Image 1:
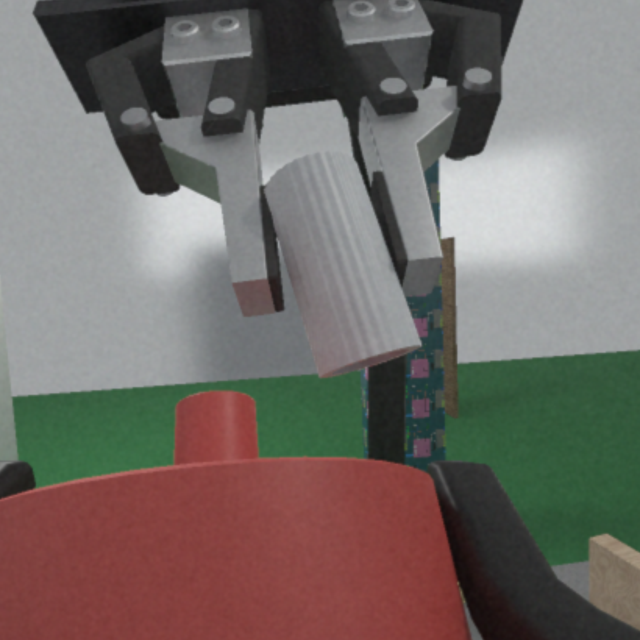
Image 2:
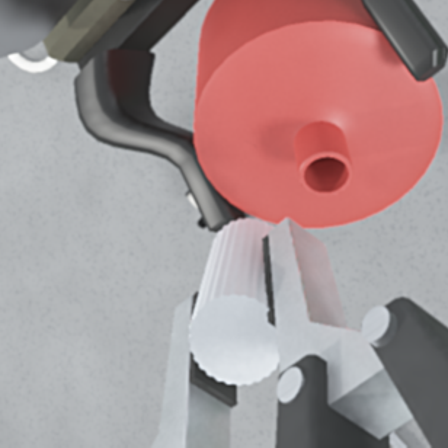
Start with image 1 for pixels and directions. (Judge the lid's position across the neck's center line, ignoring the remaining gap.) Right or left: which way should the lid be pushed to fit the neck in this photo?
It should be pushed to the left.

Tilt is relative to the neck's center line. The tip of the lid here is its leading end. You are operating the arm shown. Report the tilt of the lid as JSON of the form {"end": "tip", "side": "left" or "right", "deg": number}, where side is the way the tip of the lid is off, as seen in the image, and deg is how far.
{"end": "tip", "side": "right", "deg": 10}

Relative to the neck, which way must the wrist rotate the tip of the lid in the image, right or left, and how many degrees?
Left, 10 degrees

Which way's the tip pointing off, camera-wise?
Away from the camera.

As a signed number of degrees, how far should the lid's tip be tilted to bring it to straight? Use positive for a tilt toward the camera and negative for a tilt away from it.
+17°
